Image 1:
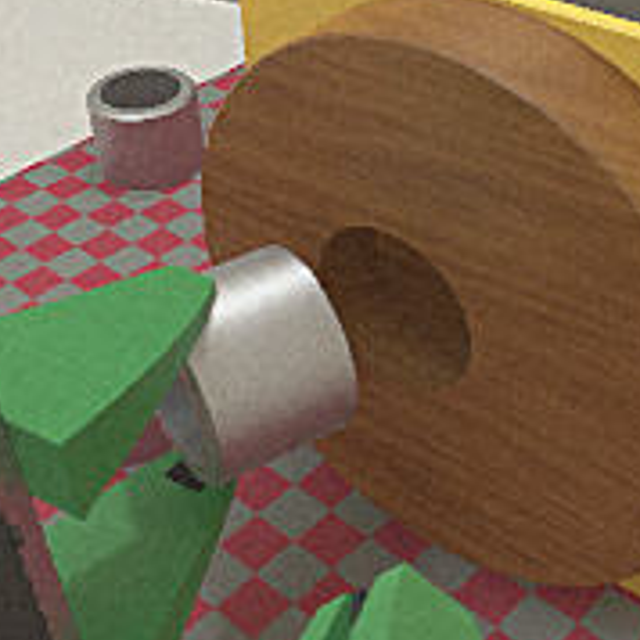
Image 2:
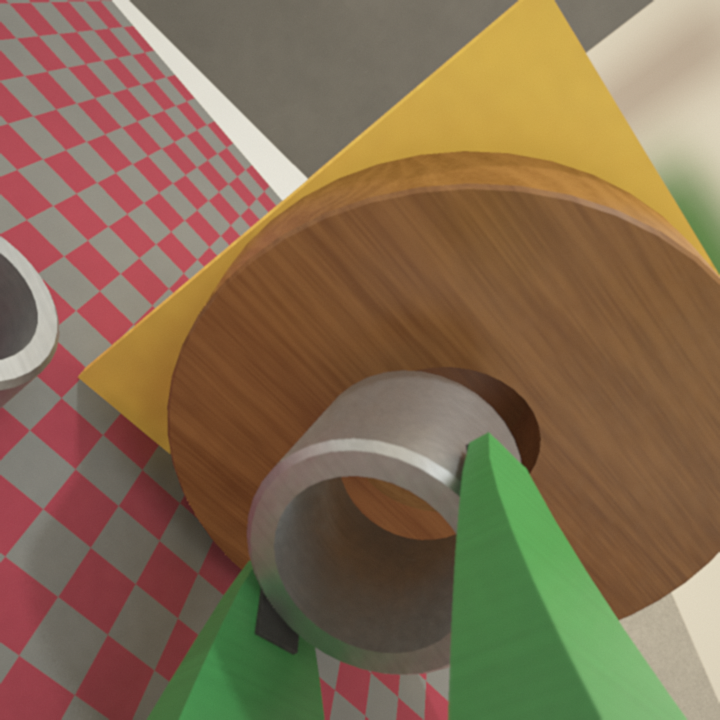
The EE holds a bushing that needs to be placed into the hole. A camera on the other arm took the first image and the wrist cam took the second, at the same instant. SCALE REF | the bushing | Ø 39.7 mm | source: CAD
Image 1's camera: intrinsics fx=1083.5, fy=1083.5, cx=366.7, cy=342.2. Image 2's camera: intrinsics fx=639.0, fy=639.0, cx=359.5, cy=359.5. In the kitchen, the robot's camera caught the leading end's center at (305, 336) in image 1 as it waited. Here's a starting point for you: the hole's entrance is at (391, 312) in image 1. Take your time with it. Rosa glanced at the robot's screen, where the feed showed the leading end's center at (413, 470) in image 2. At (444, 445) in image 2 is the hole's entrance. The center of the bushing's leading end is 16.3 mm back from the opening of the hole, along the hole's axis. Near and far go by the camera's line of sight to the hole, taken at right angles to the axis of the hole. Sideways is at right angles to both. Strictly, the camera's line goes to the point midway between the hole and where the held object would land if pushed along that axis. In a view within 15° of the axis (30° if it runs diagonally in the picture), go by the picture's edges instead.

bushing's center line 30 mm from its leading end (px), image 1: (171, 395)
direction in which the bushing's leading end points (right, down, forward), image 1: [0.84, -0.38, 0.39]
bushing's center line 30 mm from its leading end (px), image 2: (368, 566)
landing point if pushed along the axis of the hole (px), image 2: (415, 417)
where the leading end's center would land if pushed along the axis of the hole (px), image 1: (355, 296)
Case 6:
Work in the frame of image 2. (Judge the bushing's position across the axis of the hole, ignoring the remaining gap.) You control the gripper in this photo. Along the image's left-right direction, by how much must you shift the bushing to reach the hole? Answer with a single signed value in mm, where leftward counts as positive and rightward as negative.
-6 mm
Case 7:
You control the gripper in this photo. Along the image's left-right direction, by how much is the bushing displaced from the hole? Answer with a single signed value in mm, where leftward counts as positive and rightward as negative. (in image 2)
+6 mm
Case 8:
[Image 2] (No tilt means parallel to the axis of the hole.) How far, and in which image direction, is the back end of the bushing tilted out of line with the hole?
11° to the left
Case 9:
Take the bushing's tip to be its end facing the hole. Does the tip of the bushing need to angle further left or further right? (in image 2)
Further left
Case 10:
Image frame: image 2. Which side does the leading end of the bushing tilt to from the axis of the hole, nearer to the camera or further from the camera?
further
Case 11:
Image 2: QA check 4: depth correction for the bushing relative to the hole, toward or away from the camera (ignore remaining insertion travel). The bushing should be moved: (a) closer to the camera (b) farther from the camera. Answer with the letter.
b
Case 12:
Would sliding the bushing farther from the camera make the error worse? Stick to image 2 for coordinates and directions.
No
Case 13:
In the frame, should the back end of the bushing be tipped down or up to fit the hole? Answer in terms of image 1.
down
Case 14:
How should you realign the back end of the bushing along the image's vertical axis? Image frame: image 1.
Tilt it down
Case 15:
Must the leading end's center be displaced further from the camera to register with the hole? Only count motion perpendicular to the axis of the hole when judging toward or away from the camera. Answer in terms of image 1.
no
